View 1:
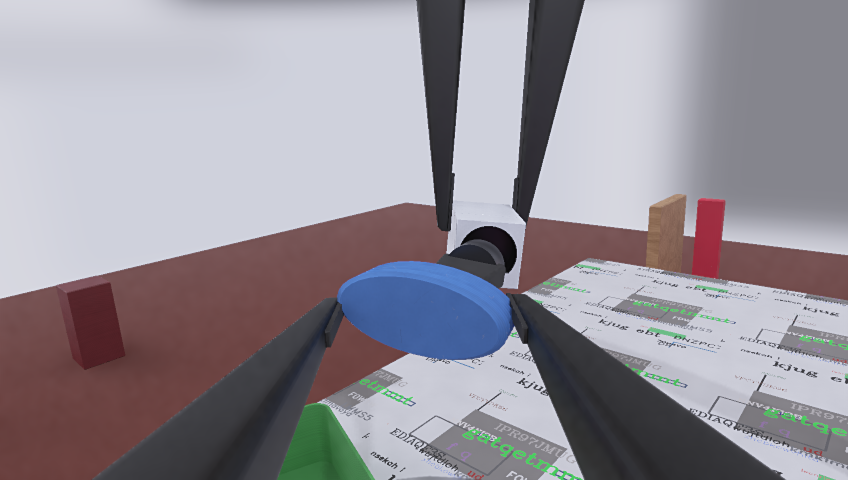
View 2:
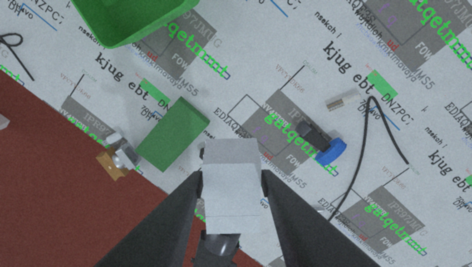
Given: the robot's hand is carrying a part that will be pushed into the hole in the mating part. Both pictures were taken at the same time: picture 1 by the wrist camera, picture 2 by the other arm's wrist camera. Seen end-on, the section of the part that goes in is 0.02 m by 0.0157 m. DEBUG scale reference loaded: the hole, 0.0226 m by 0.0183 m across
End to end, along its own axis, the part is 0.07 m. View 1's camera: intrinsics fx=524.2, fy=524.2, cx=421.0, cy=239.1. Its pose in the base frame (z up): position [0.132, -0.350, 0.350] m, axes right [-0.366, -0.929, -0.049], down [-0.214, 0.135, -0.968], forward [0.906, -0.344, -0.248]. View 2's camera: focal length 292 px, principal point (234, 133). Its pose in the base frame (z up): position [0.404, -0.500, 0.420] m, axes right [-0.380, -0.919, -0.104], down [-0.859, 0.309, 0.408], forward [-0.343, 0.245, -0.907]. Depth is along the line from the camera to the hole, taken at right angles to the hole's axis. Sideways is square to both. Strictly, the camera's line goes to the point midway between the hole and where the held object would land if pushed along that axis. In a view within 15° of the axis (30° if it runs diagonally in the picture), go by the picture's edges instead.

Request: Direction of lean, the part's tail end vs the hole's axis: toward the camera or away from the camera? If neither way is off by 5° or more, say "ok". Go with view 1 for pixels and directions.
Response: toward
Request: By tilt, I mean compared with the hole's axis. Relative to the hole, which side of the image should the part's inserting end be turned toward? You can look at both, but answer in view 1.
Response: Left
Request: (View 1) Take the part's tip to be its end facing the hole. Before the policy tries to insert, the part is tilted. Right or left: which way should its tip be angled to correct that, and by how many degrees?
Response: Left, 16 degrees
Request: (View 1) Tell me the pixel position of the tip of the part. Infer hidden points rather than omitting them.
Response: (479, 264)
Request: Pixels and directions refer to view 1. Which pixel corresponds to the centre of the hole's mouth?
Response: (487, 254)
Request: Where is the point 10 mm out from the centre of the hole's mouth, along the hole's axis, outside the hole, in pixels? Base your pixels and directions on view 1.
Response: (491, 261)
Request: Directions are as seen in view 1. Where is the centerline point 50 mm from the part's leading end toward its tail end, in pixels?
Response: (438, 297)
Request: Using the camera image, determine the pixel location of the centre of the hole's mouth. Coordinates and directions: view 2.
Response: (232, 216)
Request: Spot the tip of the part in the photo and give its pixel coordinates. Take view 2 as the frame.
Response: (225, 224)
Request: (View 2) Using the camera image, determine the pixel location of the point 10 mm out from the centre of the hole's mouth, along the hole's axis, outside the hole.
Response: (233, 230)
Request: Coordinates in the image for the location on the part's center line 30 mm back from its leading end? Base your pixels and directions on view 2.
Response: (210, 263)
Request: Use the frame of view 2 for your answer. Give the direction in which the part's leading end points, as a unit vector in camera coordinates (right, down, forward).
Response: [0.33, -0.89, -0.32]
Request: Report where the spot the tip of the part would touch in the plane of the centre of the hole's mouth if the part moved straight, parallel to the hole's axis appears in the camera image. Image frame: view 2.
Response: (225, 213)
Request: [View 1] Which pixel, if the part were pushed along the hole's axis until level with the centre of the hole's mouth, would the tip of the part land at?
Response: (477, 259)
